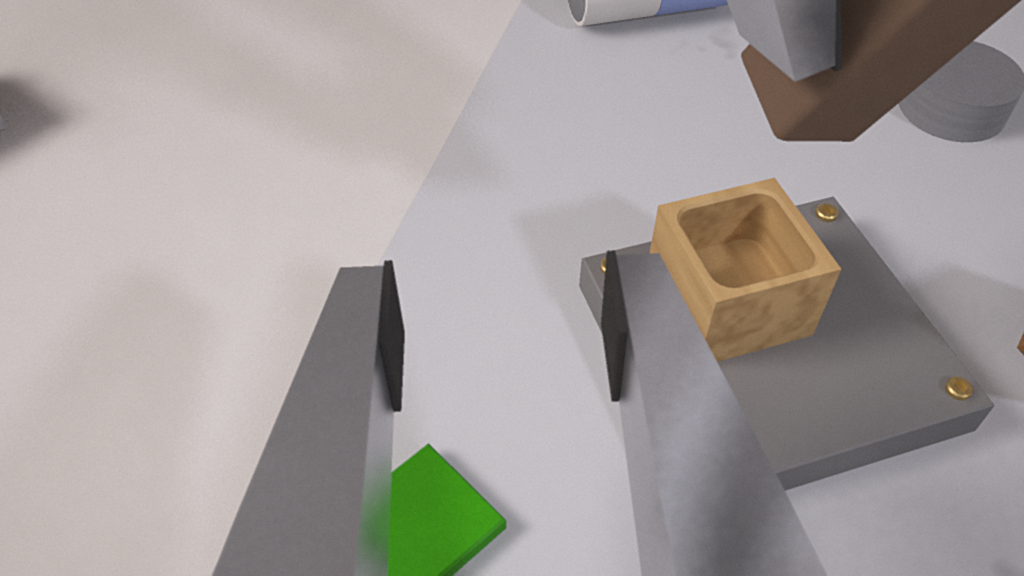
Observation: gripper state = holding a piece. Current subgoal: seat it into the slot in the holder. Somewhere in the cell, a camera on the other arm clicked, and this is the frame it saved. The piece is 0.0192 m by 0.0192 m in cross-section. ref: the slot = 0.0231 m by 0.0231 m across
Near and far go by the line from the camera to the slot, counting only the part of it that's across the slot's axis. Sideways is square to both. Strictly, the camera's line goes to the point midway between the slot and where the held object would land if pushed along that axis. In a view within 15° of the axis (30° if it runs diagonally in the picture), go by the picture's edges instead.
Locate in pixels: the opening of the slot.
(747, 236)

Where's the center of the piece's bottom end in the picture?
(796, 98)

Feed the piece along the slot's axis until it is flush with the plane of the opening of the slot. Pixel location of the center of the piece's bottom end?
(751, 244)

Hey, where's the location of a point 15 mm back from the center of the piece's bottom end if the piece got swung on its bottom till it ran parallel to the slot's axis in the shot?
(818, 26)

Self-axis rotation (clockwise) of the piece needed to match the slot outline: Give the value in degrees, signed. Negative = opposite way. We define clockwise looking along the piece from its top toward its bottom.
0

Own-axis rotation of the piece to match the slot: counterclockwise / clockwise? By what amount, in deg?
0°

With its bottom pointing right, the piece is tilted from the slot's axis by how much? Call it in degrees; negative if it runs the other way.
-25

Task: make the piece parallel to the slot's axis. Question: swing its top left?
Yes

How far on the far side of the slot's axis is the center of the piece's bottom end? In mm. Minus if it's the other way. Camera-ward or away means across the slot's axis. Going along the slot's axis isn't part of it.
-2.0

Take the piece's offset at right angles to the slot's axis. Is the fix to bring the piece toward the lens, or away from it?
Away from the lens, 2.0 mm.

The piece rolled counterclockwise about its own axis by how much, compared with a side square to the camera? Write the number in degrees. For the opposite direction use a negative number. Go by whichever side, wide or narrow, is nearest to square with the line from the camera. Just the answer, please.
-33

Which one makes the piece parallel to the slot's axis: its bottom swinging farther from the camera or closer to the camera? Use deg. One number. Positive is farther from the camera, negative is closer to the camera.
-2
